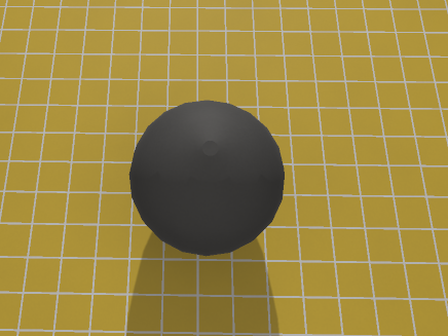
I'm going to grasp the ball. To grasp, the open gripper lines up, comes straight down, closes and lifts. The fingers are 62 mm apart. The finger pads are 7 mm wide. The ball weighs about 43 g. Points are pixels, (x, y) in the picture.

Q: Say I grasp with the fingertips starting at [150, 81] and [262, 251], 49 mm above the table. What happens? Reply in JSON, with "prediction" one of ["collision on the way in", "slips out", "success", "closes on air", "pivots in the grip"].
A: {"prediction": "slips out"}
